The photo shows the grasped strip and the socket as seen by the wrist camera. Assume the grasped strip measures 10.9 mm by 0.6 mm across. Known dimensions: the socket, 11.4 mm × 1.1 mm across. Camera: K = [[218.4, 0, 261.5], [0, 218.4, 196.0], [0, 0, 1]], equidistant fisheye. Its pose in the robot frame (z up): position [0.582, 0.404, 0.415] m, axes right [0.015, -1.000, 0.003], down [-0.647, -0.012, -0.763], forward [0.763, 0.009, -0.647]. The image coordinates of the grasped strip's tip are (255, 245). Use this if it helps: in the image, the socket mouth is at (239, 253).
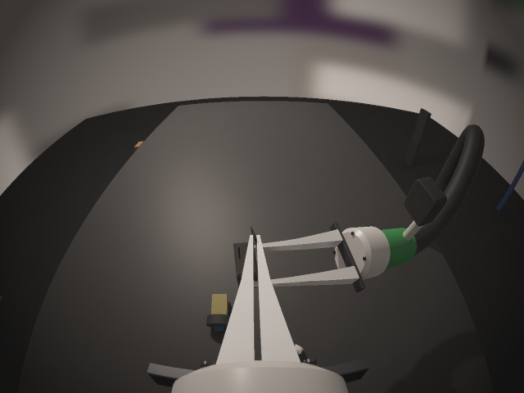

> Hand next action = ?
Swing the grasped strip's back end 3° to the right and 3° further from the camera, pivoting on its tip. Roll it 17° clockwise, as seen from its back end. Move the grasped strip 15 mm to the left and 6 mm nearer to the camera. Then slide it straight in.
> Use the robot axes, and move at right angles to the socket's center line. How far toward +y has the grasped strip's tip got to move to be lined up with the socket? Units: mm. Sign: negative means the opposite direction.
14
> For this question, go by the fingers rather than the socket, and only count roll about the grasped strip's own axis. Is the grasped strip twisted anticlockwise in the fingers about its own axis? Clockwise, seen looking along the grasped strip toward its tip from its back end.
Yes
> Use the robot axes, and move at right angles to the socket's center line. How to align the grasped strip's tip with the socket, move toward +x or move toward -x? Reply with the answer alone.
-x
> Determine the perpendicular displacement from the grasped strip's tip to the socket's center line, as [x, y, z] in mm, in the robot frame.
[-8.1, 13.9, -0.7]
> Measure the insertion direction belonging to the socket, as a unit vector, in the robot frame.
[0.12, 0.02, -0.99]
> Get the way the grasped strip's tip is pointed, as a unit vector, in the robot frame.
[0.18, -0.03, -0.98]
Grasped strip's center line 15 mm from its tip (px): (254, 237)
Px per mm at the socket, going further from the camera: 1.0
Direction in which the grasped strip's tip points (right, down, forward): [0.03, 0.63, 0.77]
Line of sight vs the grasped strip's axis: 27°
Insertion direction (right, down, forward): [-0.02, 0.68, 0.73]
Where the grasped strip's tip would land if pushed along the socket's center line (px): (255, 245)
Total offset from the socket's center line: 16 mm
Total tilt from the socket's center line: 5°
